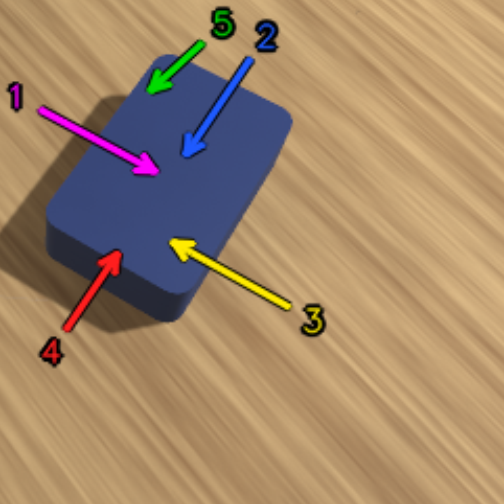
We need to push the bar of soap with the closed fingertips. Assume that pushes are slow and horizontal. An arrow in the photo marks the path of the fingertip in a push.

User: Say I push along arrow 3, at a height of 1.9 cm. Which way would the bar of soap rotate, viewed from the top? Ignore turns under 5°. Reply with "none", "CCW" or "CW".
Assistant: CW
